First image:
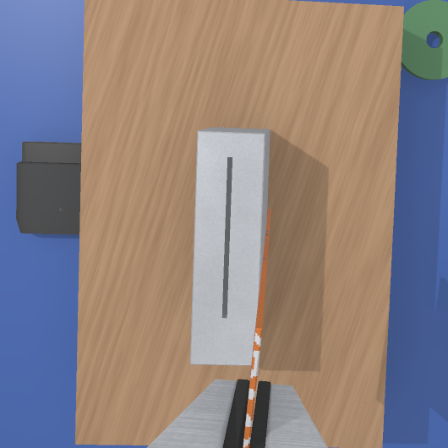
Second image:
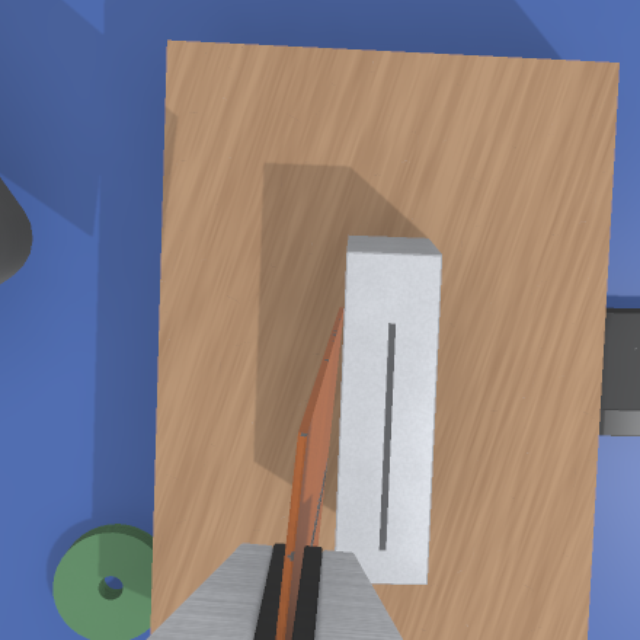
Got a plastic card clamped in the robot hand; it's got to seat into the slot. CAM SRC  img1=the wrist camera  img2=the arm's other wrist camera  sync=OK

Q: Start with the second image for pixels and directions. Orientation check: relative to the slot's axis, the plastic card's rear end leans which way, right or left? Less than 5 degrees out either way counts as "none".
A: none
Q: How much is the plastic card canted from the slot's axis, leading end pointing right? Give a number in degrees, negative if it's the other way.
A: 1.5
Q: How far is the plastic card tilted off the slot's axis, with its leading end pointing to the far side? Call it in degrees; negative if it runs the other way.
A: 1.8
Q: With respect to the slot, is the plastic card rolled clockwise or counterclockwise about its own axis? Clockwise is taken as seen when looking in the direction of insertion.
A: Clockwise
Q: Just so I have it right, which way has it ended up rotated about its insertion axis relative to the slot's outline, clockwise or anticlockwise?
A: Clockwise
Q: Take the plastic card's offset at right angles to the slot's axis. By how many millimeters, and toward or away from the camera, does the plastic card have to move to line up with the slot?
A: 10.8 mm away from the camera.
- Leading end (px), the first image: (259, 303)
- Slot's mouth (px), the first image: (227, 238)
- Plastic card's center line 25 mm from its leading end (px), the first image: (256, 339)
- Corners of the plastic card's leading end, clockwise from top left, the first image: (267, 213), (270, 213), (251, 391), (248, 391)
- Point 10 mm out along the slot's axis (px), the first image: (223, 244)
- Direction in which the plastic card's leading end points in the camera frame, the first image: [-0.08, -0.09, 0.99]
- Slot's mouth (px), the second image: (387, 437)
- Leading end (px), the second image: (326, 444)
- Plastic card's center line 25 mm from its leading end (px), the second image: (317, 489)
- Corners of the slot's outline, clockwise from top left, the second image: (388, 325), (395, 326), (386, 547), (379, 547)
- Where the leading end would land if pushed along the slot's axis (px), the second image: (332, 393)
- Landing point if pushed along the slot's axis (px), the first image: (265, 269)
